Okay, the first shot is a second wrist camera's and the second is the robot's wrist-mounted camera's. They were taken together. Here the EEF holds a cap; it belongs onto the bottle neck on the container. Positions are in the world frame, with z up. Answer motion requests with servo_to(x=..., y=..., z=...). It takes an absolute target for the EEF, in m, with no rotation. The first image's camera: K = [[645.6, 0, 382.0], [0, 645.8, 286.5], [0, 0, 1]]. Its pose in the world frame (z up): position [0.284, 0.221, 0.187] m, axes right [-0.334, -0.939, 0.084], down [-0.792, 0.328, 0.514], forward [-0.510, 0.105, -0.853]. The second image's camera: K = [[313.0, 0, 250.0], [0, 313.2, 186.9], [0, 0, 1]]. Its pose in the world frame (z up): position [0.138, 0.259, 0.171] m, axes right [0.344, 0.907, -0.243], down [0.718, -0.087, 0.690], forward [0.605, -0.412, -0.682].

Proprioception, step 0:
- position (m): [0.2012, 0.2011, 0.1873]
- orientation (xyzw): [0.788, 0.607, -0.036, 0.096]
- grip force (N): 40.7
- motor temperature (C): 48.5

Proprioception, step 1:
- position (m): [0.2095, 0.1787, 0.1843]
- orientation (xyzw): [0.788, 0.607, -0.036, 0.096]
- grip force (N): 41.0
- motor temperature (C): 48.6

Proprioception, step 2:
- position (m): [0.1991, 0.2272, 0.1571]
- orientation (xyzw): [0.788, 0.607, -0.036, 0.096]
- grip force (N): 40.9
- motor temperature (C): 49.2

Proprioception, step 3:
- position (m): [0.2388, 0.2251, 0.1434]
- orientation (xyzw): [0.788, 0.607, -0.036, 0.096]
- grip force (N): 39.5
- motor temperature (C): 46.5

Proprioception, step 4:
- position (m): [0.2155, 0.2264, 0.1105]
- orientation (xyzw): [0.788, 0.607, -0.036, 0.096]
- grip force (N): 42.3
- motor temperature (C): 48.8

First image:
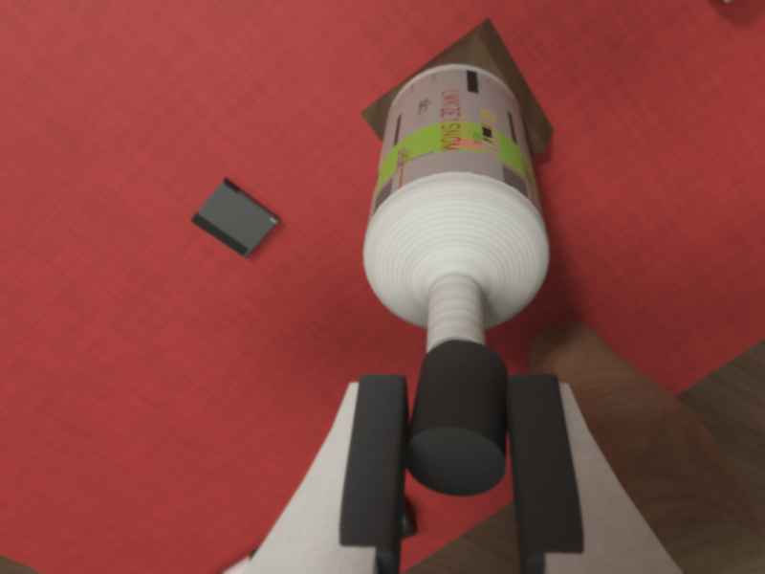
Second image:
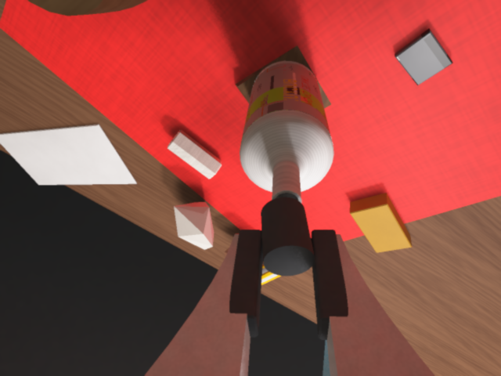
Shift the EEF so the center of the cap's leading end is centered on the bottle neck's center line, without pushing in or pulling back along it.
servo_to(x=0.2152, y=0.2278, z=0.1102)
